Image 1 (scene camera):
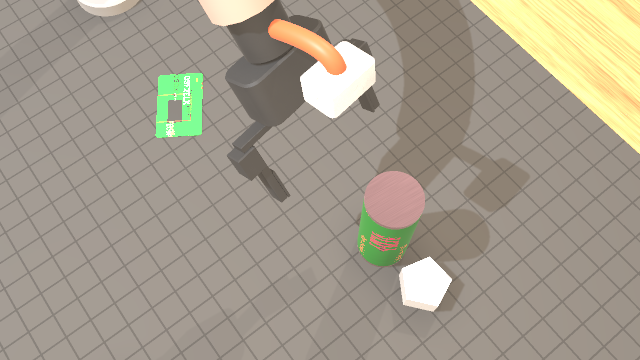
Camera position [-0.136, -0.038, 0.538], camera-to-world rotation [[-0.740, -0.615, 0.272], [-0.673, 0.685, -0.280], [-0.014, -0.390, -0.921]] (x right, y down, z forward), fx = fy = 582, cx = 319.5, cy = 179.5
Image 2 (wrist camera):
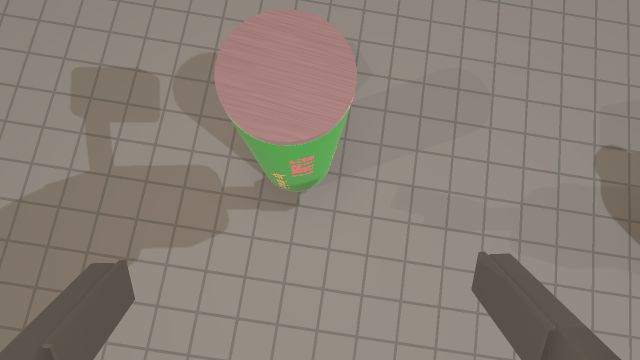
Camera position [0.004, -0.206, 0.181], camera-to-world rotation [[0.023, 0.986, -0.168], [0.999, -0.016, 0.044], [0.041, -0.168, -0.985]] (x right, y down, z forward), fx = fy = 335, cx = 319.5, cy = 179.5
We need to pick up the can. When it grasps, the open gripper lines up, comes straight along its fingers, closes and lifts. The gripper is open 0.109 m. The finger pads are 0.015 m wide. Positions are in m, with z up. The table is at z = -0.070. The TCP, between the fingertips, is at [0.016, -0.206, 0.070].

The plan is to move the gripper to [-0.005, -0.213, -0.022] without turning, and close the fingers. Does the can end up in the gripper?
No.

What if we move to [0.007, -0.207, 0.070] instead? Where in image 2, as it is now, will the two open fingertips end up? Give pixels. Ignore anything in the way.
[131, 251] and [469, 244]

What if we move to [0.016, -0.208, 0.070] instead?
[124, 279] and [467, 271]
